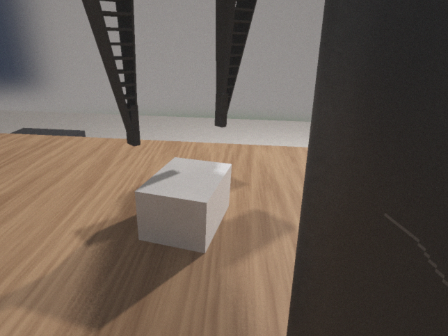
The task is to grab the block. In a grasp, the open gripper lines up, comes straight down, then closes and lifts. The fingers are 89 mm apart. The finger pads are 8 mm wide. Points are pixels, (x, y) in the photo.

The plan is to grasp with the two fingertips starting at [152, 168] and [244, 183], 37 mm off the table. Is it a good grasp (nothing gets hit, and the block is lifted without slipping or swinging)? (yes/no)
yes
